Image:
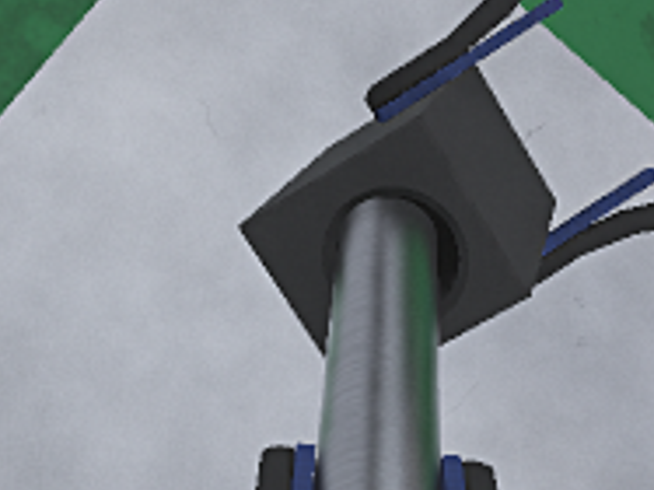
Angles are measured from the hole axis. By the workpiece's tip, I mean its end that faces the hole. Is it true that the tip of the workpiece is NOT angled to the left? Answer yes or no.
no
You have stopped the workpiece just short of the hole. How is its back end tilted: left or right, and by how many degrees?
Right, 8°
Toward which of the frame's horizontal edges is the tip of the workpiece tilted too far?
Toward the top edge
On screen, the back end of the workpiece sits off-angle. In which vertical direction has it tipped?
Down
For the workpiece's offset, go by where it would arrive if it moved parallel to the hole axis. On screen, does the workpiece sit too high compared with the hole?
Yes
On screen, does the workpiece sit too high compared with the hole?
Yes
